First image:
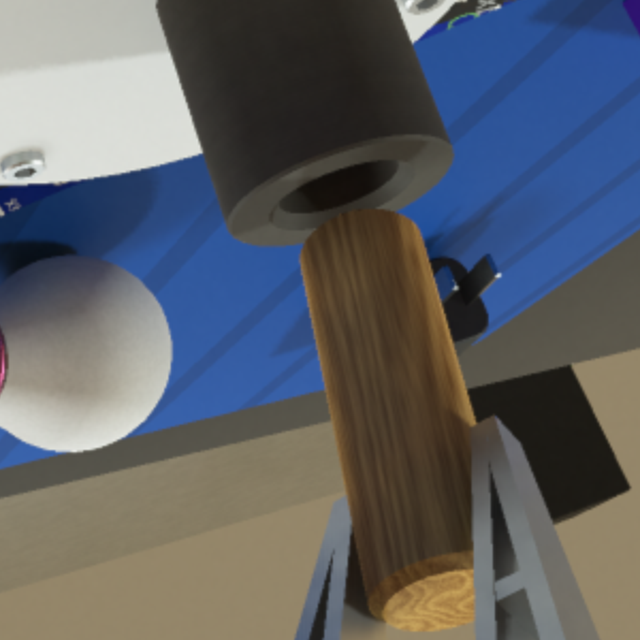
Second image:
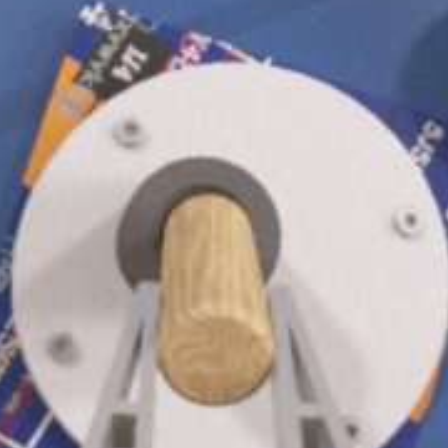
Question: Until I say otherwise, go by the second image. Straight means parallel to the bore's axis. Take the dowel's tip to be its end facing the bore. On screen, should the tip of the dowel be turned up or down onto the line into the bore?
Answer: down

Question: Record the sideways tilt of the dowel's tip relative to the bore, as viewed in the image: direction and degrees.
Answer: Right, 6°
